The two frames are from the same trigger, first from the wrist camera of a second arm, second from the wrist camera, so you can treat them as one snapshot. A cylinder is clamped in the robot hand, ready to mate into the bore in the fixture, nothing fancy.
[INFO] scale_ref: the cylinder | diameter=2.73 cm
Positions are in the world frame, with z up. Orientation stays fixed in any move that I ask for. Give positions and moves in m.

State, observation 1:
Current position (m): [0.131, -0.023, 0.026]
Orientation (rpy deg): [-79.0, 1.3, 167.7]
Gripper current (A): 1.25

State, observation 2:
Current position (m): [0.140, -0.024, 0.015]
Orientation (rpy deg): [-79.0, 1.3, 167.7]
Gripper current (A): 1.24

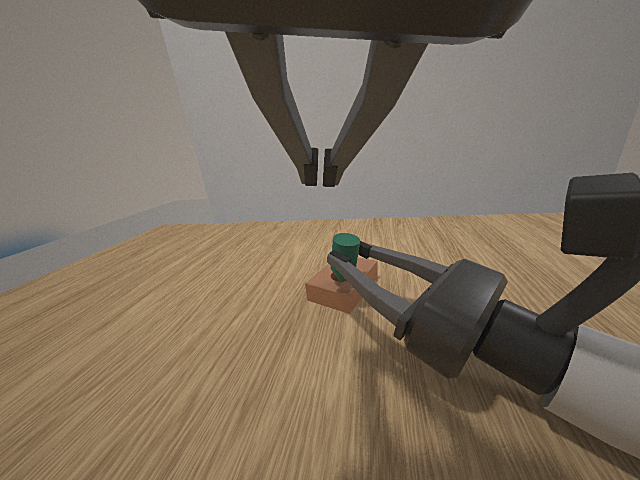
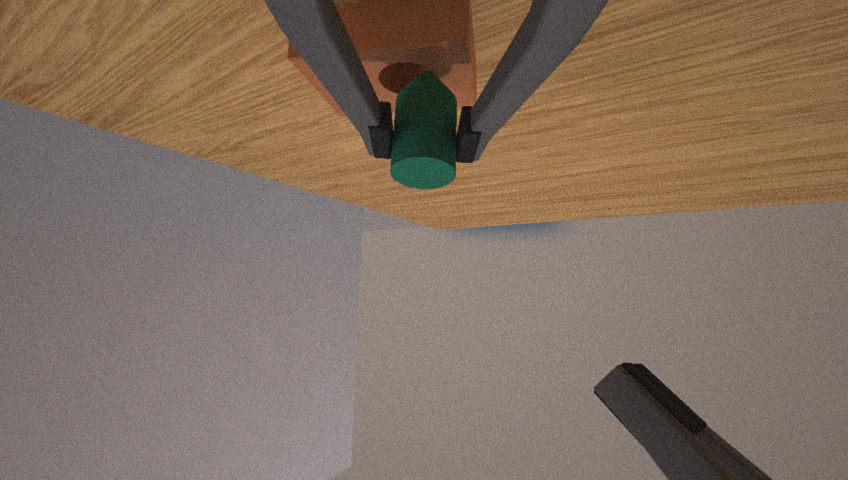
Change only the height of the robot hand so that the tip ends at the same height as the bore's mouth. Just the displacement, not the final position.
[0.000, 0.000, -0.001]
